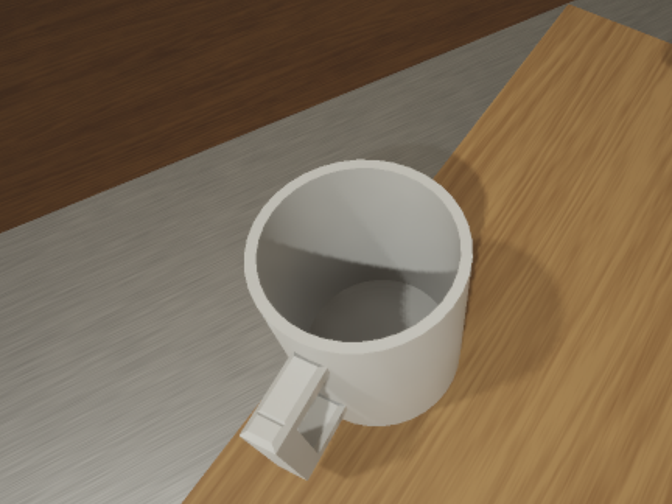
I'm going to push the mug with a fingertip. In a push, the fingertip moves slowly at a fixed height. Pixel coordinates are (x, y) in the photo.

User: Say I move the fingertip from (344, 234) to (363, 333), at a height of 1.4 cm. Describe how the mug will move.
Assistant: It slides along with almost no turn.
